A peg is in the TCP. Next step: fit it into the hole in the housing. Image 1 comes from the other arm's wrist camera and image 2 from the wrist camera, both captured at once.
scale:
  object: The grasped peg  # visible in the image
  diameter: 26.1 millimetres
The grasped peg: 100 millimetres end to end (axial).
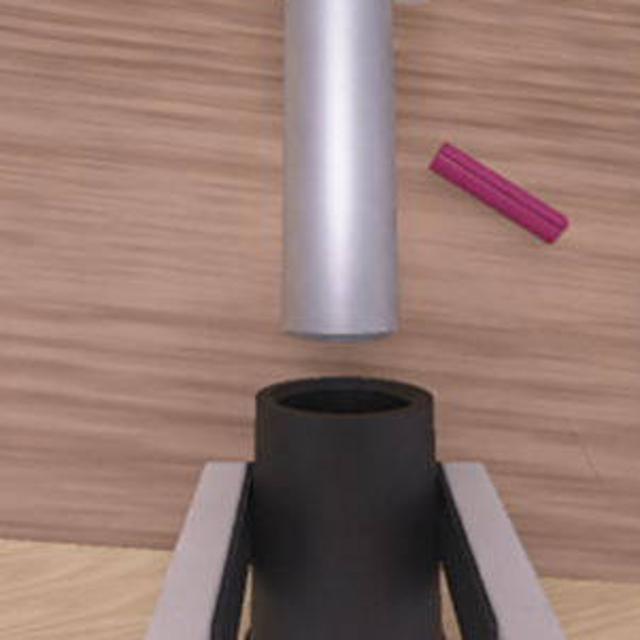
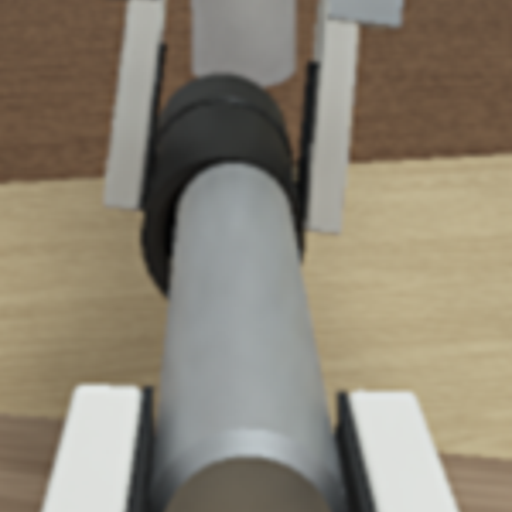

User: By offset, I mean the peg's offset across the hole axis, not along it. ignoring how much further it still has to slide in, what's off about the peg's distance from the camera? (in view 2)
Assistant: it's too close

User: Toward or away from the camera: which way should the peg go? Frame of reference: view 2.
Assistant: Away from the camera

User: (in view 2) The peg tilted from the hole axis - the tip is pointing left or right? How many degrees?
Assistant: 0 deg

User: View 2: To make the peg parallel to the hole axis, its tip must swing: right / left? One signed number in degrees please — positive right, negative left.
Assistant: 0

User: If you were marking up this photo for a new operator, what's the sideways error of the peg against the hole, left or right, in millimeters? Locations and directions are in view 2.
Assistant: Right, 3 mm

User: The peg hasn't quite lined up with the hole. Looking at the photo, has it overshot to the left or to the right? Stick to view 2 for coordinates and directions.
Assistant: It has overshot to the right.
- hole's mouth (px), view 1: x=344, y=394
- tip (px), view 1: x=340, y=335
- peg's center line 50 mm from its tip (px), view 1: x=338, y=112
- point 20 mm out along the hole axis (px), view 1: x=343, y=304
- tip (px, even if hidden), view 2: x=234, y=216
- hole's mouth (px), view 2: x=222, y=239
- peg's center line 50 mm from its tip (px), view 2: x=239, y=330
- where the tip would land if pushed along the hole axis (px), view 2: x=233, y=192
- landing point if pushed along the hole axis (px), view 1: x=340, y=407
